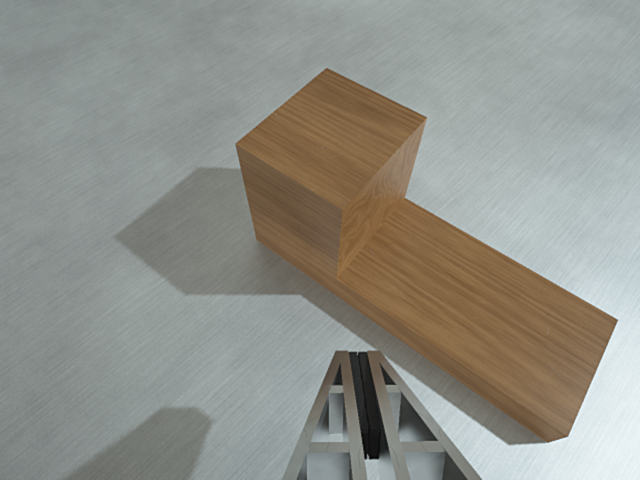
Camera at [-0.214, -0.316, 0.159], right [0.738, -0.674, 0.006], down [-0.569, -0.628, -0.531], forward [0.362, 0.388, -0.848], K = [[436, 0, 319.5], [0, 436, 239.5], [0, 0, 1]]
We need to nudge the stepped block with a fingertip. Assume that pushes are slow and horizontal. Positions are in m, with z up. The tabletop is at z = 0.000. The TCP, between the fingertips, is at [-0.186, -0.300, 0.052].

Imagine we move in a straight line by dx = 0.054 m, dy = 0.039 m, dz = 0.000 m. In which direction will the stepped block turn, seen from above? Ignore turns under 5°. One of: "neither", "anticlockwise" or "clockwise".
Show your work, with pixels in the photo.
The push goes from [357, 363] to [390, 163].
In the photo, it goes mostly up.
The center of mass is at [377, 226]. Projected to the push's height, it's at [388, 172].
The push's line passes through the center of mass.
Pushing up, through the center of mass, slides it with almost no turn.
Answer: neither

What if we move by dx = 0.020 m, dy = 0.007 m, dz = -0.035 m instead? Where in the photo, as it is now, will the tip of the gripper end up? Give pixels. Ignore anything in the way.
[376, 337]

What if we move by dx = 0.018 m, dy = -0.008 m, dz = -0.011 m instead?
[419, 352]
